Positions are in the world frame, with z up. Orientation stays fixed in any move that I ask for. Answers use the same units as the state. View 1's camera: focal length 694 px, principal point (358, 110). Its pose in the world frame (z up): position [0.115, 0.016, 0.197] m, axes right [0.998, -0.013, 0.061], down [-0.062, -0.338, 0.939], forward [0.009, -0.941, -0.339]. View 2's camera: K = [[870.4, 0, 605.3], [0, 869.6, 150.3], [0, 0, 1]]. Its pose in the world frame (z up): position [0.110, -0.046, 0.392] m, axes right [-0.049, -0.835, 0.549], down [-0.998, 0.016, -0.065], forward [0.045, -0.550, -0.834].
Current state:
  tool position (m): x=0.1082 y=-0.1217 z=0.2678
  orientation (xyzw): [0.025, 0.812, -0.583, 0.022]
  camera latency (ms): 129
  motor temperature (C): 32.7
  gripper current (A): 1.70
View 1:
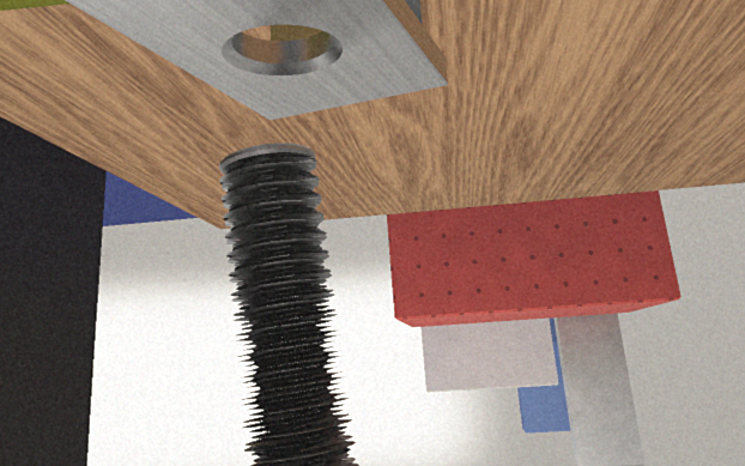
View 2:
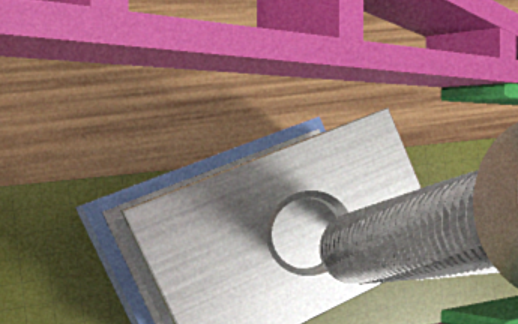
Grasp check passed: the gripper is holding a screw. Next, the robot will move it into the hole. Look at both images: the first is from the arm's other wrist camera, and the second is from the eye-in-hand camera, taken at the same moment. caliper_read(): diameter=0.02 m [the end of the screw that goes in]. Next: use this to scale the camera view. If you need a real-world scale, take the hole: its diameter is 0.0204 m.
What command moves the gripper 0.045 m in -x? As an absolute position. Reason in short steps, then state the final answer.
Now at x=0.1082 y=-0.1217 z=0.2678
Move by x=-0.0450 y=0.0000 z=0.0000
x: 0.1082 - 0.0450 = 0.0632
y: -0.1217 + 0.0000 = -0.1217
z: 0.2678 + 0.0000 = 0.2678
Answer: x=0.0632 y=-0.1217 z=0.2678
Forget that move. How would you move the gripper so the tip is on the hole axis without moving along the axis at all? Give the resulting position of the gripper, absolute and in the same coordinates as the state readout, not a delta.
x=0.1125 y=-0.1156 z=0.2678
